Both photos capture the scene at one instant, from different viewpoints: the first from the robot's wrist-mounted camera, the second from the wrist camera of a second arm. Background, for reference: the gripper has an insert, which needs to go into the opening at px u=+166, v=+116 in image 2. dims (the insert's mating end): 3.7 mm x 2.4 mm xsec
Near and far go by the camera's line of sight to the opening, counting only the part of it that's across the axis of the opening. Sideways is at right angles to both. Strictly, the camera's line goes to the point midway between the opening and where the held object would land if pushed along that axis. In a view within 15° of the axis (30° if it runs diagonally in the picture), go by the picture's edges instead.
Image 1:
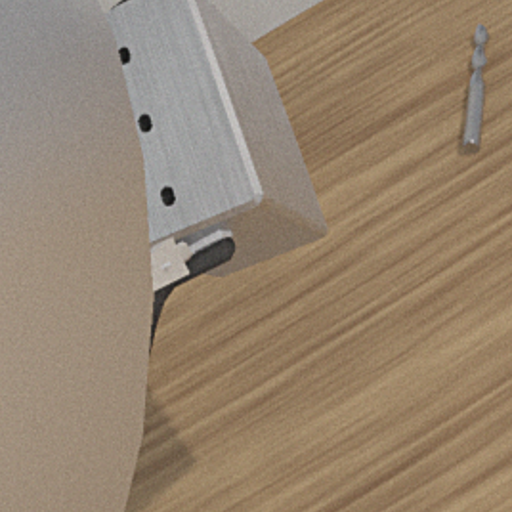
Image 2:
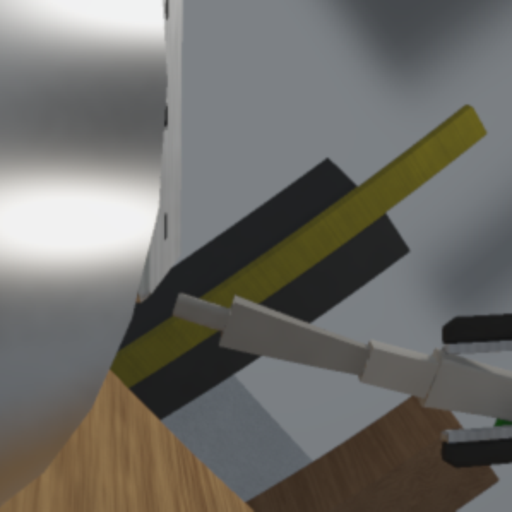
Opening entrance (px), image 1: (145, 123)
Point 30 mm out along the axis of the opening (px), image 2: (370, 116)
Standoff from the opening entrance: 1.5 mm
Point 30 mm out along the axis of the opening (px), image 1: (68, 82)
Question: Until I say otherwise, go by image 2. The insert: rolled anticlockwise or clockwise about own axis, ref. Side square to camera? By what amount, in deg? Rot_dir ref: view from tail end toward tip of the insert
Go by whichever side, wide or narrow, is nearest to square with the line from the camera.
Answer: Can't tell exactly from this view: probably between 5.0° clockwise and 28.0° anticlockwise. A closer look or another angle would help.
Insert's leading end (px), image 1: (184, 251)
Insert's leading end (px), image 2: (175, 304)
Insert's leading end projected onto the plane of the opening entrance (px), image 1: (187, 251)
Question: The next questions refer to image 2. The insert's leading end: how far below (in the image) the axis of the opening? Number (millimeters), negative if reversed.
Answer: 28.1
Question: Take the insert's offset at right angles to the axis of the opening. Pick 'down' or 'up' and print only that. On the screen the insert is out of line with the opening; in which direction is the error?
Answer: down
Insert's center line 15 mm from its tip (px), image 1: (161, 266)
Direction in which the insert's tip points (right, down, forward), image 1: [0.24, -0.21, 0.95]
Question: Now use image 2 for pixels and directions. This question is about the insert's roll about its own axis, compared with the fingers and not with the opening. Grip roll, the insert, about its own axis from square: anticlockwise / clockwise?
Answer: Anticlockwise
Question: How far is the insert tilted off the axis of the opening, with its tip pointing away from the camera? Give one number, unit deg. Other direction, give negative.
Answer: -4.1
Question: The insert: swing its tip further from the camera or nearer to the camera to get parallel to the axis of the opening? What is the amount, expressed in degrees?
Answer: 4.1° further
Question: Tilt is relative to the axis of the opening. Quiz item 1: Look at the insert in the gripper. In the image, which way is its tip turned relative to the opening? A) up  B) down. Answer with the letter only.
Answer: A
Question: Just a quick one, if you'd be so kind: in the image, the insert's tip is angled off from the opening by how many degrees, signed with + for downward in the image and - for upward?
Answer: -17.0°
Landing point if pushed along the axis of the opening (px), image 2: (166, 303)
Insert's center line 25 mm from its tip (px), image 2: (333, 351)
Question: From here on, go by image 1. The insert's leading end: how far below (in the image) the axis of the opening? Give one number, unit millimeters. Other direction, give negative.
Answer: 20.6
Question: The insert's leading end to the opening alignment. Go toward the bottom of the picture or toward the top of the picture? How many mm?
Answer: 20.6 mm up
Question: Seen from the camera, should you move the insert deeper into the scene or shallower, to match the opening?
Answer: Deeper
